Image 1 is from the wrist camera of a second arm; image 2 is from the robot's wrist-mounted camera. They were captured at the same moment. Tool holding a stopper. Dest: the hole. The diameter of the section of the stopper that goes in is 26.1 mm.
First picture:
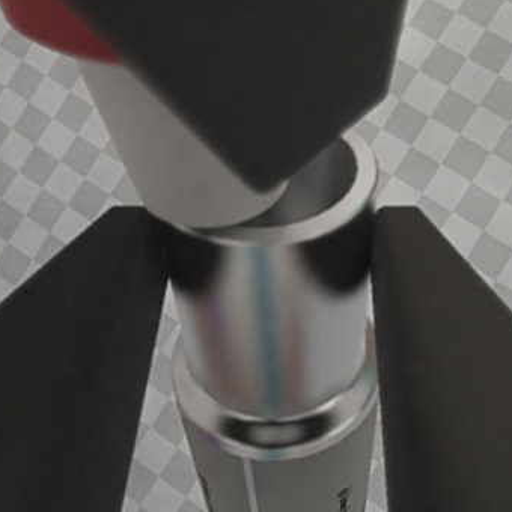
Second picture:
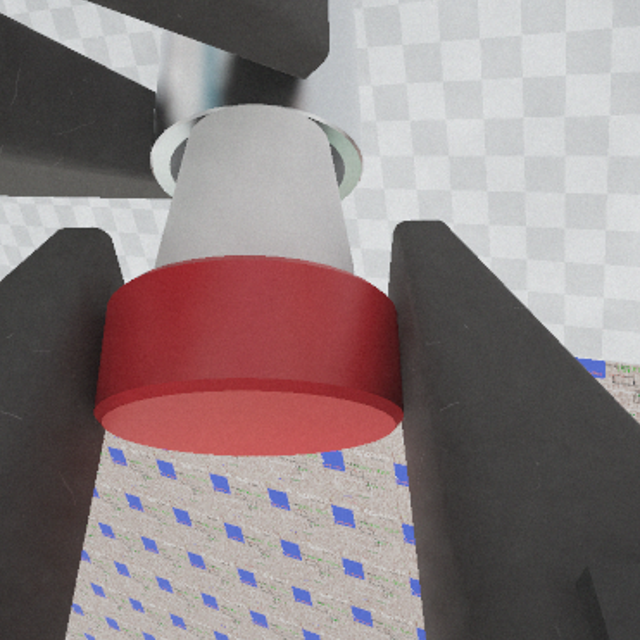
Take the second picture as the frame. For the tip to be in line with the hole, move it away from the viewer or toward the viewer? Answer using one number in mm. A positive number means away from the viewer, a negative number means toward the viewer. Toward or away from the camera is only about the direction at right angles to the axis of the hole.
7.7

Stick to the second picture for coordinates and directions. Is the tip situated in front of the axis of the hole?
Yes

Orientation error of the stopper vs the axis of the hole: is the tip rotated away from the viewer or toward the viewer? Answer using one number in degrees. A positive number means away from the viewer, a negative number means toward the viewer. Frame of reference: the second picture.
0

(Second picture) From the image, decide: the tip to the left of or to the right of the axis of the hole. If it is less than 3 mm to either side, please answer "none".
none
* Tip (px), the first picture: (213, 176)
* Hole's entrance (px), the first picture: (263, 164)
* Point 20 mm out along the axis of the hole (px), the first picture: (253, 29)
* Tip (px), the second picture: (259, 149)
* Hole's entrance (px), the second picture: (258, 173)
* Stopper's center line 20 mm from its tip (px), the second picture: (255, 275)
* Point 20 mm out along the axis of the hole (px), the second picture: (256, 292)
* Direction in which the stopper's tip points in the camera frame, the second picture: [-0.01, -0.90, 0.43]
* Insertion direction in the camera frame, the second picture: [-0.02, -0.91, 0.42]
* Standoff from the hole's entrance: 0.9 mm
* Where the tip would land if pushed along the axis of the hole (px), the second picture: (259, 144)
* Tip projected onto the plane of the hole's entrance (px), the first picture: (214, 181)
